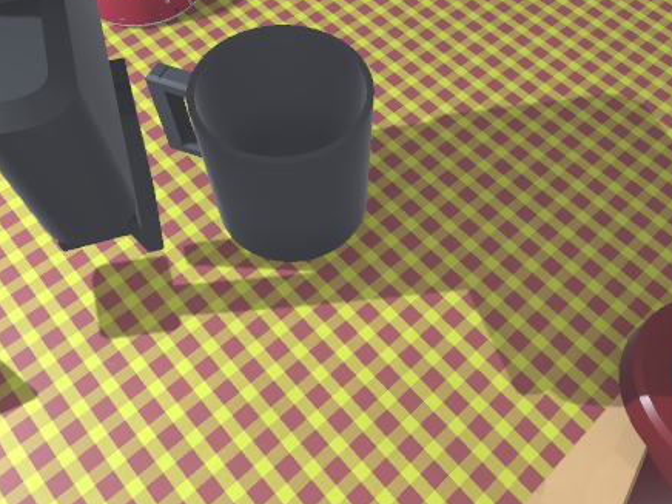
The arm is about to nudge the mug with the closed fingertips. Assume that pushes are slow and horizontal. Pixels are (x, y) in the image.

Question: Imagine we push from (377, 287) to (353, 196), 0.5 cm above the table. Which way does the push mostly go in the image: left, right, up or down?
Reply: up

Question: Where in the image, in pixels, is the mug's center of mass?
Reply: (278, 154)

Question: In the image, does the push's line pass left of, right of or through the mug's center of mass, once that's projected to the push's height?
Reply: Right of it

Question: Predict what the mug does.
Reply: It slides, and turns counterclockwise by about 25° (seen from above).
